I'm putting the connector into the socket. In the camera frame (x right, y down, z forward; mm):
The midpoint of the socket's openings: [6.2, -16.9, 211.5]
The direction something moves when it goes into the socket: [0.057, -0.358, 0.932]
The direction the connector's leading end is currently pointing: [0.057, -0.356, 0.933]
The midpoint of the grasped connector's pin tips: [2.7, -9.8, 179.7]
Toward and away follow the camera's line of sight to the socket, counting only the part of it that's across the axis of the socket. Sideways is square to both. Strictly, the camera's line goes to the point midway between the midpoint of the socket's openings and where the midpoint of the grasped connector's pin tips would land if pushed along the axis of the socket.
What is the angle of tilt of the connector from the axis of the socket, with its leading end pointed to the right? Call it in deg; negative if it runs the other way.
0.0
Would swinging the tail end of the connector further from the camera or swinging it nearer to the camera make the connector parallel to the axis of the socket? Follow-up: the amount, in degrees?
0.1° further
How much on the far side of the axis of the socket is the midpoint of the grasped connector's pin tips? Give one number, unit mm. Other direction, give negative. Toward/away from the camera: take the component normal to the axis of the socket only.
-4.5
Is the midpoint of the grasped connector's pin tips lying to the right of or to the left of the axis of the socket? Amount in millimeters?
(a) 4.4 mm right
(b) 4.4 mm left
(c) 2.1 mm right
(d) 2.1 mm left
d
